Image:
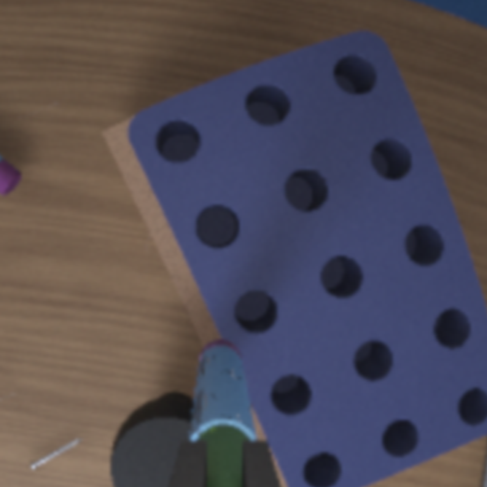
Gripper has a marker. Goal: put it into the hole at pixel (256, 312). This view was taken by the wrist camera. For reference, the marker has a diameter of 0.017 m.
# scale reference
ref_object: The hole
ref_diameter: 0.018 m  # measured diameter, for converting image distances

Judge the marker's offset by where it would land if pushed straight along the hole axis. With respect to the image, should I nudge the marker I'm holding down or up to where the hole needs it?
up
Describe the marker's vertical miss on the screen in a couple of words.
Too far down
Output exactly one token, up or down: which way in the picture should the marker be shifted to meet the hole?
up
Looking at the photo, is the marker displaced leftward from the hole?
Yes
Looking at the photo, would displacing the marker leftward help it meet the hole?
No
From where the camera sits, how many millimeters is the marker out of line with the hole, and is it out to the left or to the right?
15 mm, to the left
